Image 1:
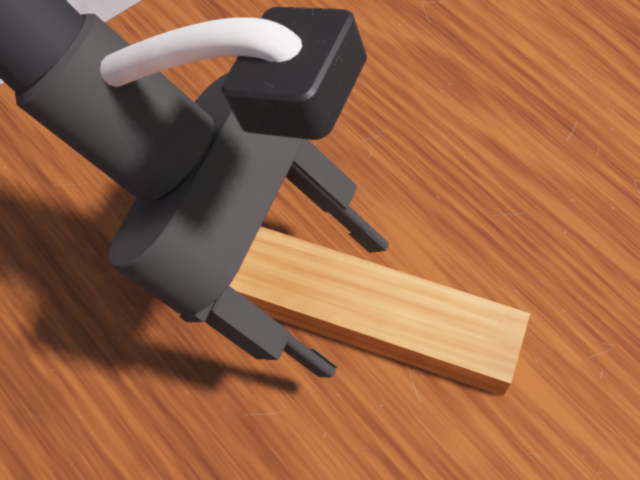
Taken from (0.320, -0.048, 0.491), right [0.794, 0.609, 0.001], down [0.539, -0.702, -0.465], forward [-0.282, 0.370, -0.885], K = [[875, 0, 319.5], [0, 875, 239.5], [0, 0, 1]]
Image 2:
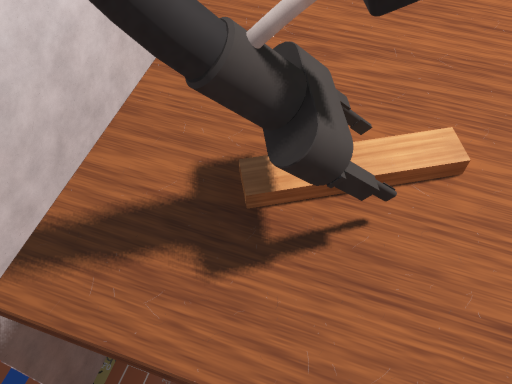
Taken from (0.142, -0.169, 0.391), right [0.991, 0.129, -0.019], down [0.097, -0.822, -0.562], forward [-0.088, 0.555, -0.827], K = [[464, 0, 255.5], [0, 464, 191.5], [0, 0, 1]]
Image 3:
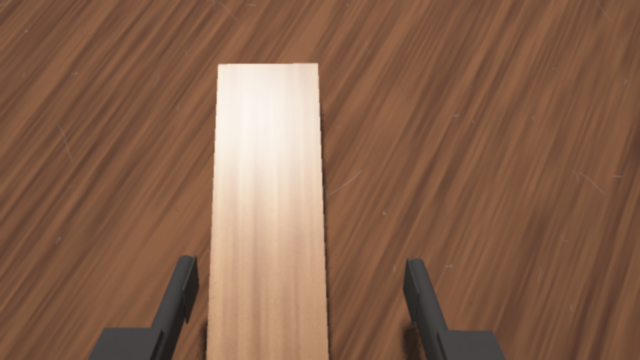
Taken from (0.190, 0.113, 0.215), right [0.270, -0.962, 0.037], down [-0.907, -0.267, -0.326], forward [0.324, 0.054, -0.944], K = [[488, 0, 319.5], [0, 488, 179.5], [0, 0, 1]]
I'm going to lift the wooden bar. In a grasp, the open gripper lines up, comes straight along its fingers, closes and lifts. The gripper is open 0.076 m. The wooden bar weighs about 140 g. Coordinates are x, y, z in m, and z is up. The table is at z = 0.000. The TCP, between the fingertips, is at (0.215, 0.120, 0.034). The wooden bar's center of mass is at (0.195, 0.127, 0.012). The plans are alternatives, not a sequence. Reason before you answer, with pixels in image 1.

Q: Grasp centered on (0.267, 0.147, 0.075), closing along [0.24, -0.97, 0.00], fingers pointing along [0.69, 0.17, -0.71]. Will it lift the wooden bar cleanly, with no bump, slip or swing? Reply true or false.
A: Open fingertips: (442, 357) and (490, 234)
Their height above the table: 0.075 m
Way in: clear.
Between the pads: nothing. They close 0.066 m to the side of it.
Answer: false

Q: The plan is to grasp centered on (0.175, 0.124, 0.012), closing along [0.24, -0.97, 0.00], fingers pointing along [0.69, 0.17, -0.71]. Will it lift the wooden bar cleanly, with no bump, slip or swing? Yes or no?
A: Open fingertips: (276, 334) and (327, 229)
Their height above the table: 0.012 m
Way in: clear.
The fingers overlap it by 0.023 m from their tips.
Width at the pads: 0.045 m
Once gripped, the pads press on it head-on.
Weight: about 140 g
Center of mass: (332, 293)
The pads can hold that.
Answer: Yes

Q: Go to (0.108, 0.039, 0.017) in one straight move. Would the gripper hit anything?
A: Path of the gripper's tip: (354, 307) to (122, 316)
Height above the table: 0.034 m to 0.017 m
After 0.046 m, a finger hits the wooden bar at (292, 256).
Answer: Yes
